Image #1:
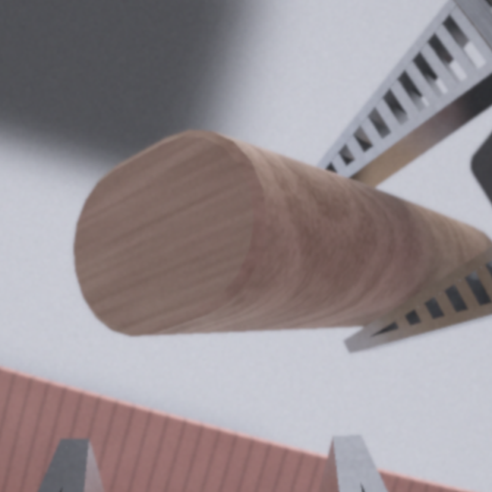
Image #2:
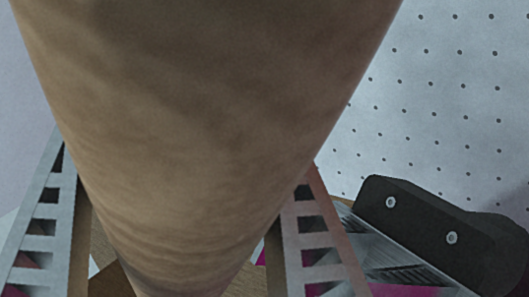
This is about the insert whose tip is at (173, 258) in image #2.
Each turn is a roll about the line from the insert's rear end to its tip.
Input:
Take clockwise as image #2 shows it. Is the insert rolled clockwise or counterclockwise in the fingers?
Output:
Counterclockwise
